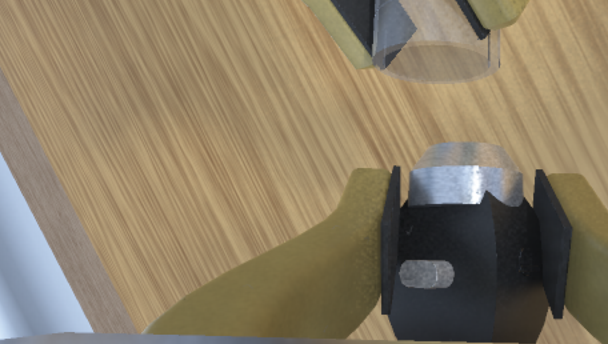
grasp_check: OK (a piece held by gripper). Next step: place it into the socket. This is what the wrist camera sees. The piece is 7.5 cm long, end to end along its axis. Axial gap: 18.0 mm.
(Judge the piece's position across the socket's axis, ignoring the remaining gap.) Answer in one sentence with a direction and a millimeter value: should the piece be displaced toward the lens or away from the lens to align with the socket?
It should be displaced 5.0 mm away from the lens.
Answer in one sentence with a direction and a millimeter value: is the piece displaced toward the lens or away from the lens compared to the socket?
It is displaced 5.0 mm toward the lens.
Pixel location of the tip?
(466, 149)
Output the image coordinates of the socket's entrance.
(436, 64)
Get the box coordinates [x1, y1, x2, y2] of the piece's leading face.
[428, 141, 504, 156]
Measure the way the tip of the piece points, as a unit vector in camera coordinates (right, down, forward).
[0.03, -0.98, 0.21]
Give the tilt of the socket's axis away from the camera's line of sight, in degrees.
70 degrees
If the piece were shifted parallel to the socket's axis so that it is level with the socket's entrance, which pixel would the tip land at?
(467, 56)
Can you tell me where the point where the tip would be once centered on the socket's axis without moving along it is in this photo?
(434, 153)
